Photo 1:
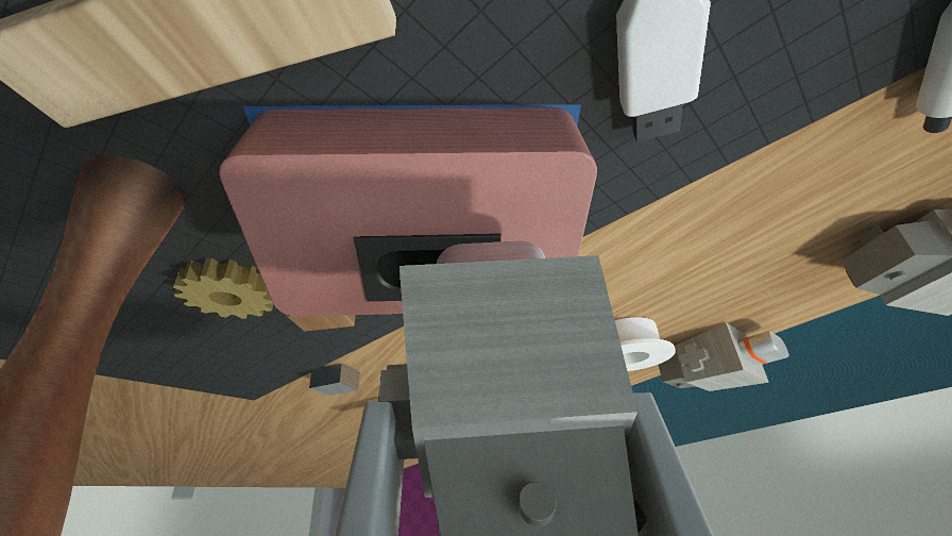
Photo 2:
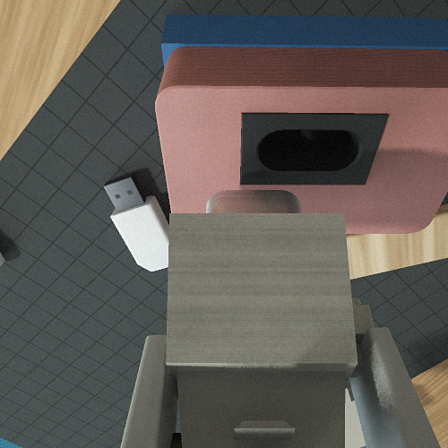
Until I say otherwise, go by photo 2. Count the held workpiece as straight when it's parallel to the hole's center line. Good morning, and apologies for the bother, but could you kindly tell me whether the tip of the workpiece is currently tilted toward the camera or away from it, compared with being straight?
Toward
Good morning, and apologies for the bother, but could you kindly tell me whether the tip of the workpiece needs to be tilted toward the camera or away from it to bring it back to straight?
Away
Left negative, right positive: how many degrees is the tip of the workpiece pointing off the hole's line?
2°
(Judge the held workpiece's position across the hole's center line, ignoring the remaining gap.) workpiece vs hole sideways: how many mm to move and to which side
18.1 mm, right
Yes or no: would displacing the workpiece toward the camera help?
Yes
